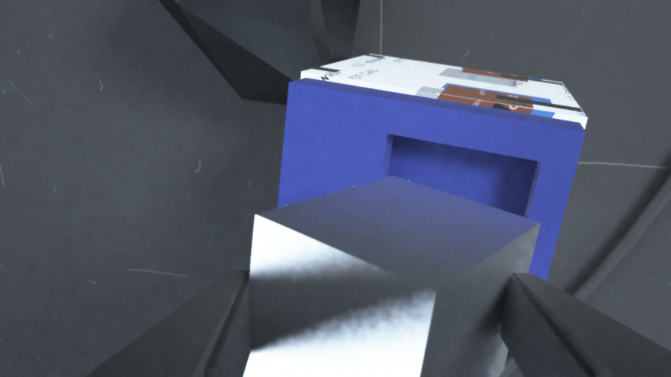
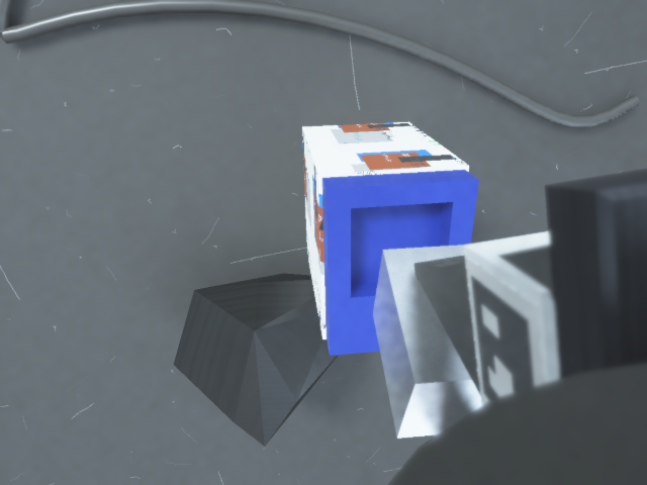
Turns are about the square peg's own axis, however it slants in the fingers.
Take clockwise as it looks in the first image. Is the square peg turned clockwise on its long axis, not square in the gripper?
Yes

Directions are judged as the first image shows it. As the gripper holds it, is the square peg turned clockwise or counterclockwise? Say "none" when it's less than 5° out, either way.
Clockwise

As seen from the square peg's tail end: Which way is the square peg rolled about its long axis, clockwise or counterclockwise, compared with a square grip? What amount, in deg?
9° clockwise
